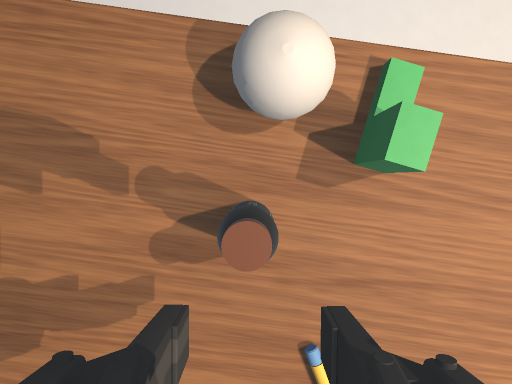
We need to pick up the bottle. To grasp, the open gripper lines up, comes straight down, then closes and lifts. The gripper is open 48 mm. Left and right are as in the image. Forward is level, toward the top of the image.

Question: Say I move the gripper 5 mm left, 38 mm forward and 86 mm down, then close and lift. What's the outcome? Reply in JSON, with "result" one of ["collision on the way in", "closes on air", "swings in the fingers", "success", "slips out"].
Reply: {"result": "slips out"}

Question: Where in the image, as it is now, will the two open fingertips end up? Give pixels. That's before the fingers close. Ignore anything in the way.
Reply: (207, 206) and (285, 207)

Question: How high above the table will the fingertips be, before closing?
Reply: 68 mm

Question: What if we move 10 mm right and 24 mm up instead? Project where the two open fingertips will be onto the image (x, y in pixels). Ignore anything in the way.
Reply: (207, 366) and (369, 367)

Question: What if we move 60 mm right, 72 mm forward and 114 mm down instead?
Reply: (307, 154) and (377, 155)
